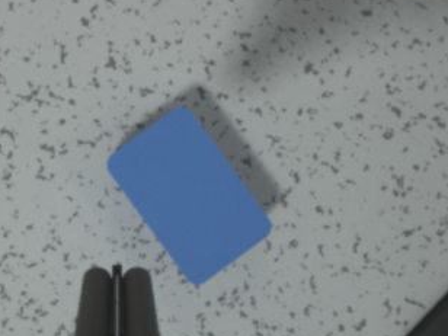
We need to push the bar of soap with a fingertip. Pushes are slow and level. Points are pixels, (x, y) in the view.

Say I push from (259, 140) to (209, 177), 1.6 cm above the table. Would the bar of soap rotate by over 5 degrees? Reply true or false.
false
